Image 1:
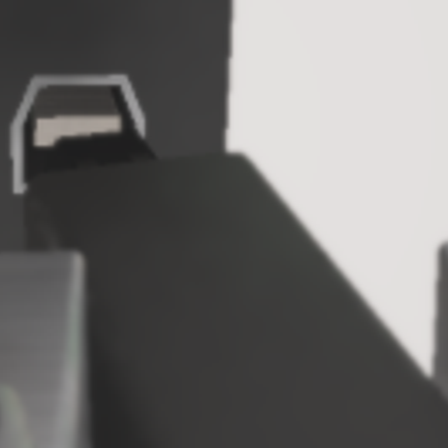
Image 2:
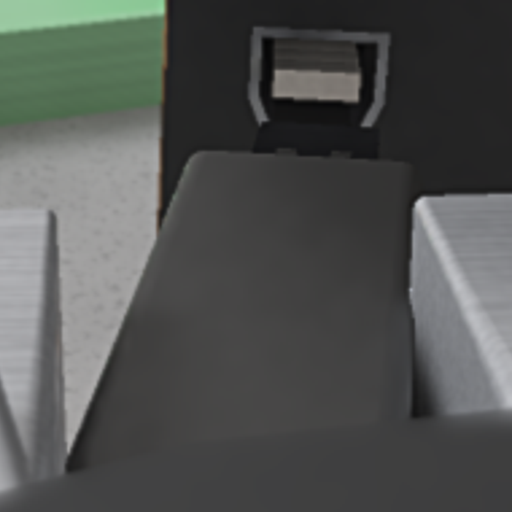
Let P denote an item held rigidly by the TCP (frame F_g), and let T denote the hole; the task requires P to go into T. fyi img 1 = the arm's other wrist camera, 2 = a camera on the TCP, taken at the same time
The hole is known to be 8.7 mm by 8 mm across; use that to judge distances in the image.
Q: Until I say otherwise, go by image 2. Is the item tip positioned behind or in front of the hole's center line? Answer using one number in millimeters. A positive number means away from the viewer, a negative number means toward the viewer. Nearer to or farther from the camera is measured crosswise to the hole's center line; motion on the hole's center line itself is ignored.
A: 1
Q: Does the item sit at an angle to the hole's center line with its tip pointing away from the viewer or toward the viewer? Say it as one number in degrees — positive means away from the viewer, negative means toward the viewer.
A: 0.9
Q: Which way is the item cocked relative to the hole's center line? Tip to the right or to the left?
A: Right
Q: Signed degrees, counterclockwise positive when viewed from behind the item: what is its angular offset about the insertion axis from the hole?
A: +2.8
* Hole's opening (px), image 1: x=79, y=134
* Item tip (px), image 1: x=97, y=181
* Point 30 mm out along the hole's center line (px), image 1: x=127, y=321
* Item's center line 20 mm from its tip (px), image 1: x=174, y=316
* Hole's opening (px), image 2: x=316, y=89
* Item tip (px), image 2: x=319, y=172
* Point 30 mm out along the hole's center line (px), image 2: x=331, y=274
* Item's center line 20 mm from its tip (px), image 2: x=289, y=311
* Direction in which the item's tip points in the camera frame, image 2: [0.21, -0.35, 0.92]
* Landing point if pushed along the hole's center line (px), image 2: x=314, y=106
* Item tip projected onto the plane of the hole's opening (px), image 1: x=80, y=117
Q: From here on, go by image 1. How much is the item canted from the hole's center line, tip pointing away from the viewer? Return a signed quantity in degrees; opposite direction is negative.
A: -1.7
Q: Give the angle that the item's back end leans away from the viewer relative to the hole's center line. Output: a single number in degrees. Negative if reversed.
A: 1.7
